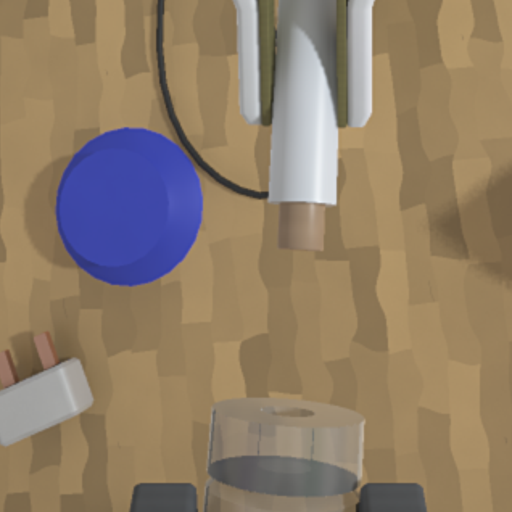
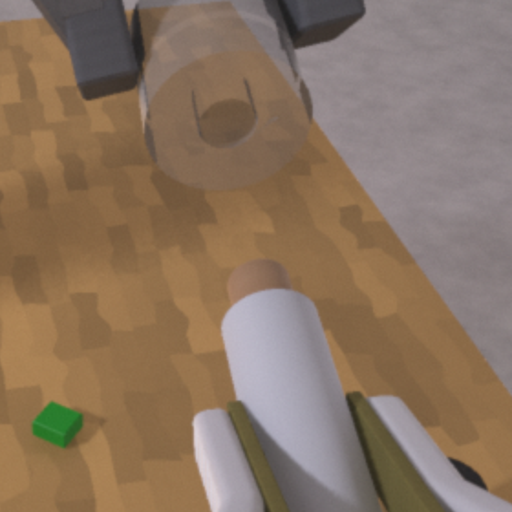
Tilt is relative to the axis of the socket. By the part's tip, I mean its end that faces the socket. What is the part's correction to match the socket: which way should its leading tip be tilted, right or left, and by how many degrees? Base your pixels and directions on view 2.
Right, 2 degrees

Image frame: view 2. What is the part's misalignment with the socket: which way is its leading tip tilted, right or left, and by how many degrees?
Left, 2 degrees

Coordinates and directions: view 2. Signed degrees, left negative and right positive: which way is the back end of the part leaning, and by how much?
+2°

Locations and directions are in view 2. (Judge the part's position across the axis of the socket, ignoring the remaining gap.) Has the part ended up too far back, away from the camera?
Yes

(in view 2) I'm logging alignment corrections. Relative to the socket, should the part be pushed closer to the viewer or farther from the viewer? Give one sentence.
It should be pushed closer to the viewer.
